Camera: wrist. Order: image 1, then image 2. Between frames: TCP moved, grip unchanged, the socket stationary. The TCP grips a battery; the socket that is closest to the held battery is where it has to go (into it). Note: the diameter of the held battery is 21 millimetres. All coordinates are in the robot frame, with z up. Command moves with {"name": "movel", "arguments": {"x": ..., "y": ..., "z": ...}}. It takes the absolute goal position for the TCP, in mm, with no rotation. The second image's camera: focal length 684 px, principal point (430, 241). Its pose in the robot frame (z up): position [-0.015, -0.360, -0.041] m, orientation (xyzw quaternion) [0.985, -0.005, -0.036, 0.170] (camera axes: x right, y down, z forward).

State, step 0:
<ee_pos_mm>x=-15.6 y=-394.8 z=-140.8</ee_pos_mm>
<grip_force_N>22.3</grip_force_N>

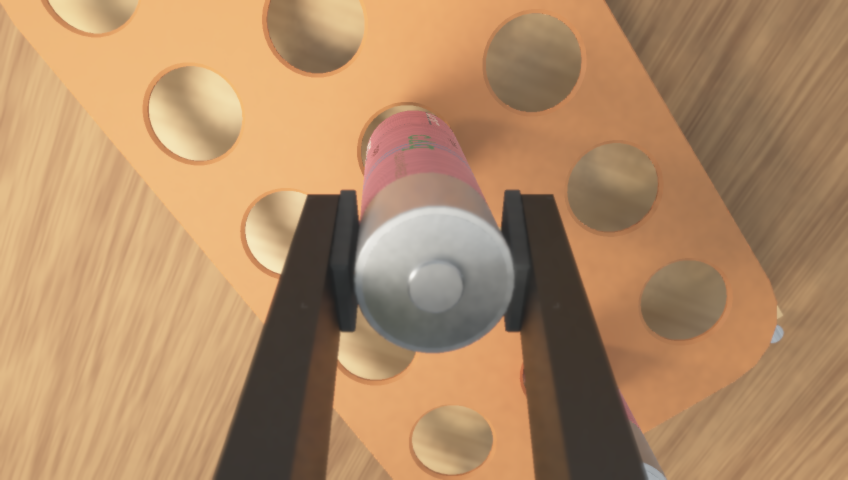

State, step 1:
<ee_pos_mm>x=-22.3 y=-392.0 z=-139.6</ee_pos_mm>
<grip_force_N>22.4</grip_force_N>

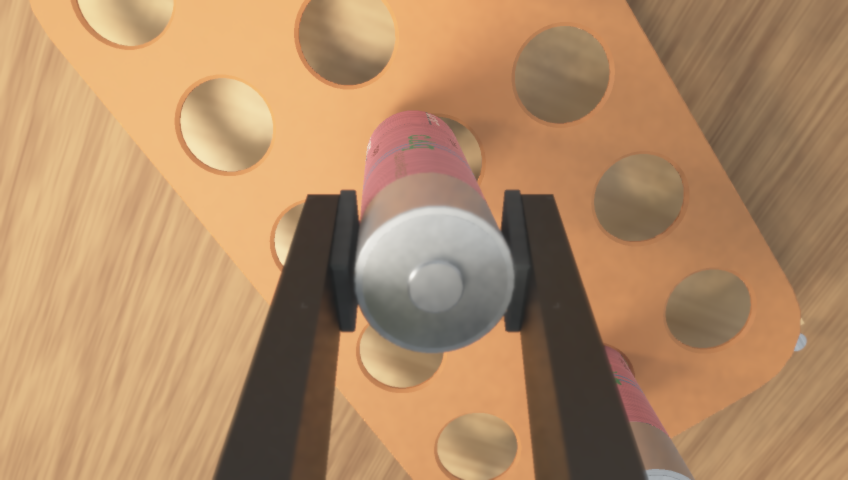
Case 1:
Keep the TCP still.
{"name": "movel", "arguments": {"x": -22.3, "y": -392.0, "z": -139.6}}
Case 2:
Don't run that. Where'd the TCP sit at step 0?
x=-15.6 y=-394.8 z=-140.8
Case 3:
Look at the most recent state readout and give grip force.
22.4 N
